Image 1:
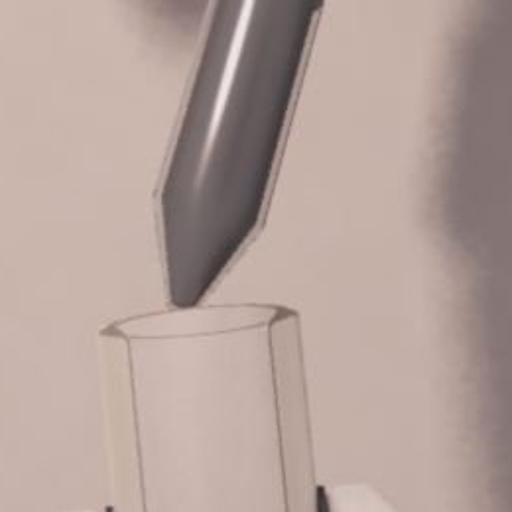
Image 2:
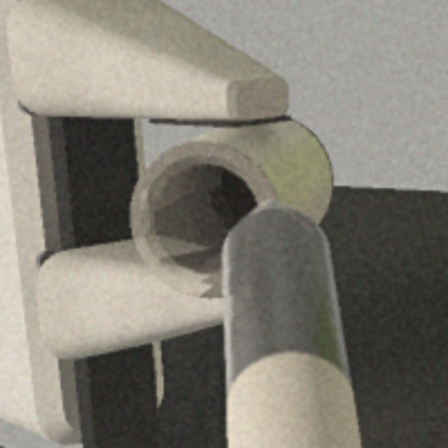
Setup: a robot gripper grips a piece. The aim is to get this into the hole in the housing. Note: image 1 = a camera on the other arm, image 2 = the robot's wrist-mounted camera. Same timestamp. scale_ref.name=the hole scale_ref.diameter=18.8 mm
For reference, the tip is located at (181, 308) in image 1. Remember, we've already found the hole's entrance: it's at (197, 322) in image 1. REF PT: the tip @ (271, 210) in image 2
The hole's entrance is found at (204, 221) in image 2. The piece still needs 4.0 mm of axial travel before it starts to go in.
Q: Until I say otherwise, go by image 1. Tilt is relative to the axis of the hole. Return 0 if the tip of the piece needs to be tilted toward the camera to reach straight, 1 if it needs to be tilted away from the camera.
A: 1

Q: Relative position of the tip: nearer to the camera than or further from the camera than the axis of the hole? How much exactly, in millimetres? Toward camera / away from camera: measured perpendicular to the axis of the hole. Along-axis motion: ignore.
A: 13 mm further

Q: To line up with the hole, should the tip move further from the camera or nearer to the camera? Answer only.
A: nearer

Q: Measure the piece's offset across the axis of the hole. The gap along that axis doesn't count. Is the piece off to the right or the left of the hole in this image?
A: The left

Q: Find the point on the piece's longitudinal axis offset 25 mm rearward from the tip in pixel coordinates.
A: (224, 153)

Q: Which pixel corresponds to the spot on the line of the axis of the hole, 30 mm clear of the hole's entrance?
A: (175, 94)

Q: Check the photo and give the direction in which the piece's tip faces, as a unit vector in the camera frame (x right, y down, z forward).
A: [-0.26, 0.94, -0.23]

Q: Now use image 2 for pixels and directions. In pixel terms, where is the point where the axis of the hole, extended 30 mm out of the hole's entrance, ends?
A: (153, 253)

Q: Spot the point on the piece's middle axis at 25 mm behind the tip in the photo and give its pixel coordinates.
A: (279, 290)

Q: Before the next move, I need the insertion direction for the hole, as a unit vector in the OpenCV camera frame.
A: [0.21, -0.34, 0.92]

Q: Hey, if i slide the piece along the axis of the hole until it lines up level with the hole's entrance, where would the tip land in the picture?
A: (276, 207)

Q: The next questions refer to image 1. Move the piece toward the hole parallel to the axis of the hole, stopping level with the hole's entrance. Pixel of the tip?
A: (183, 336)

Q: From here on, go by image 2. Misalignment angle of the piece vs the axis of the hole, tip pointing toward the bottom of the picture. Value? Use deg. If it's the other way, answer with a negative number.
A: -19

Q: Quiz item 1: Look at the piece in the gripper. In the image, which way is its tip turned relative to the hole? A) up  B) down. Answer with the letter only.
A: A
